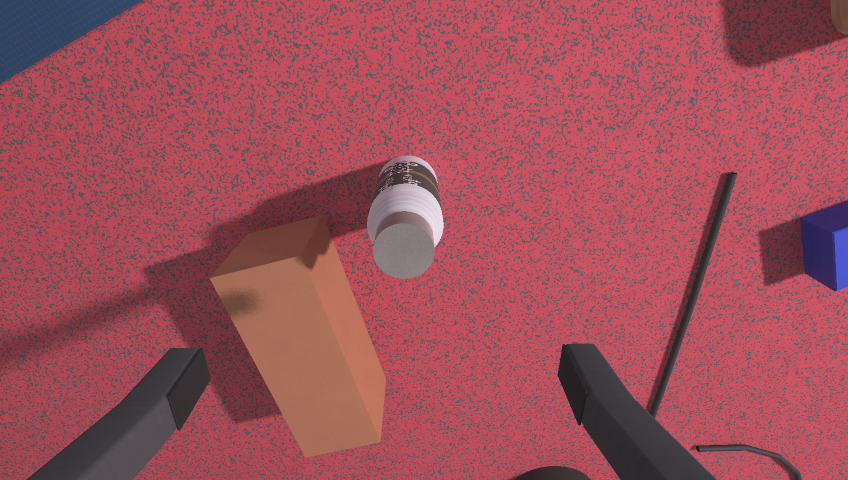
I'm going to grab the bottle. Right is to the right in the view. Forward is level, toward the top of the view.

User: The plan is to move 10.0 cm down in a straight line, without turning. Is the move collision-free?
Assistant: Yes.
